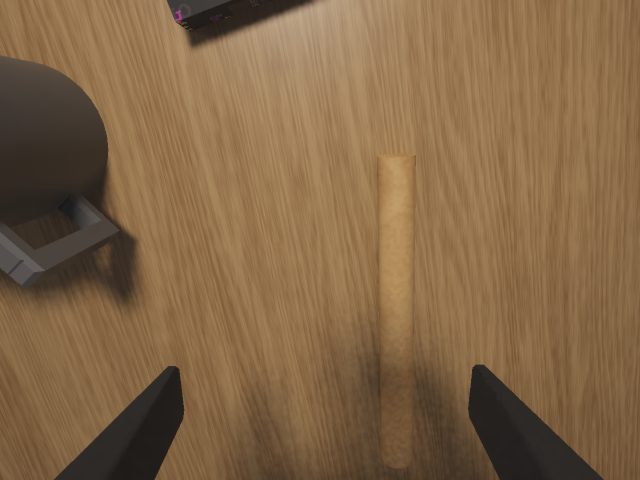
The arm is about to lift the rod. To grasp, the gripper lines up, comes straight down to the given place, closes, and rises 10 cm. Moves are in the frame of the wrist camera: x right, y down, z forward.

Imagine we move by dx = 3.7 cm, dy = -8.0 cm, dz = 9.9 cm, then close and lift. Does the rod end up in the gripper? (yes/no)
yes

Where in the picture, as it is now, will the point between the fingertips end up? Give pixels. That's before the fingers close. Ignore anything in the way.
(392, 168)

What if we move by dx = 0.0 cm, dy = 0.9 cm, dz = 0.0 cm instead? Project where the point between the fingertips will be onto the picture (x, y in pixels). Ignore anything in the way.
(325, 420)

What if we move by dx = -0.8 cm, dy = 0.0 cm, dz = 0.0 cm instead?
(298, 389)

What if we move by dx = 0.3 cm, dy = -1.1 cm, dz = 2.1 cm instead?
(332, 334)

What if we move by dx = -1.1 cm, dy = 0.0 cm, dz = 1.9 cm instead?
(292, 368)
